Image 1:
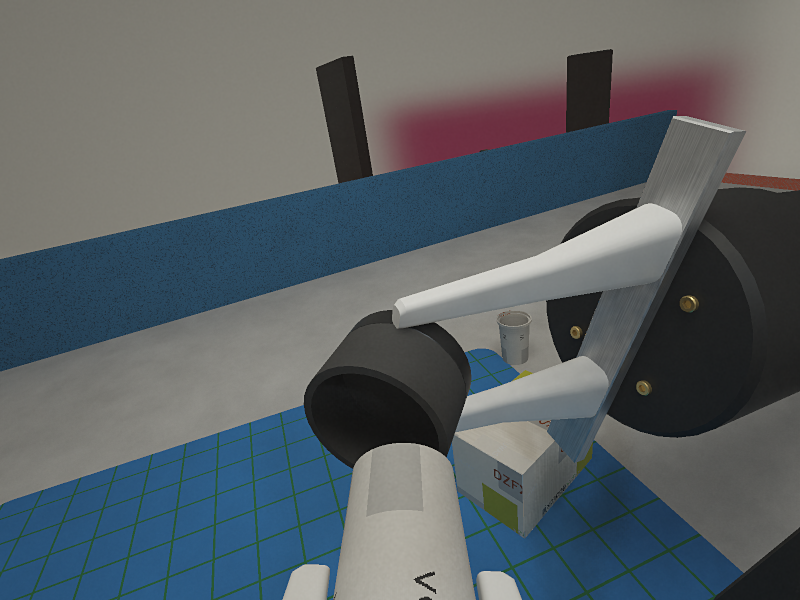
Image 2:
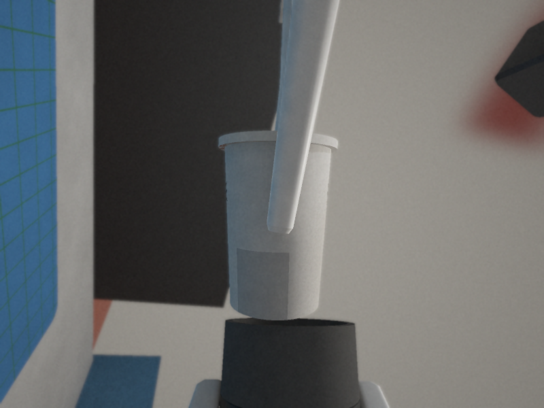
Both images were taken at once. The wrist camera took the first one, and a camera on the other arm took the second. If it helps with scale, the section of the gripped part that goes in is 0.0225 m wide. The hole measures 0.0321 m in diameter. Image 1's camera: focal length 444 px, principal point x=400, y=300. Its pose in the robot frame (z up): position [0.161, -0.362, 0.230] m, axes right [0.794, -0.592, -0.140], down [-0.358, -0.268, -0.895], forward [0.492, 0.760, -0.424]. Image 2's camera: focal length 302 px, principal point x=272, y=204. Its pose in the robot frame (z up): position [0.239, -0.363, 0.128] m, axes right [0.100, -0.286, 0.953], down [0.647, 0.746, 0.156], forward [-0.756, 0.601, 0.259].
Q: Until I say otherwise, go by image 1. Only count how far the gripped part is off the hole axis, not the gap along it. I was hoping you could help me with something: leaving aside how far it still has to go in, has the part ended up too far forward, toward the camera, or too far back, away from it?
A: back
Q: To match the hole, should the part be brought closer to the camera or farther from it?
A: Closer
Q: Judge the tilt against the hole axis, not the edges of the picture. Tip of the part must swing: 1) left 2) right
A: 2
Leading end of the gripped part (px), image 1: x=403, y=475
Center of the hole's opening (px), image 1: x=372, y=428
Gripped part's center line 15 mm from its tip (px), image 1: x=403, y=544
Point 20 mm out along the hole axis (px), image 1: x=331, y=502
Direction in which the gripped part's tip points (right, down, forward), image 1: [0.00, -0.56, 0.83]
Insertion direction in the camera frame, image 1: [0.35, -0.49, 0.80]
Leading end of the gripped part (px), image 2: x=274, y=301
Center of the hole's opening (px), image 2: x=289, y=321
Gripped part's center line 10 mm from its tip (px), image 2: x=275, y=262
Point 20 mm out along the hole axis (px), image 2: x=289, y=250
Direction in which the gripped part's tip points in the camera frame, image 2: [-0.02, 1.00, 0.05]
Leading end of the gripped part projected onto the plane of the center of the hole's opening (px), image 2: x=273, y=323
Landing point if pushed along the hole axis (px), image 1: x=410, y=457
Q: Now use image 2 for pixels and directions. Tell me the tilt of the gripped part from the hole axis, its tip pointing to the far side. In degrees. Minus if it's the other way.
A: 21
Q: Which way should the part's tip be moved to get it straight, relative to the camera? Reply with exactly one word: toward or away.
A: toward
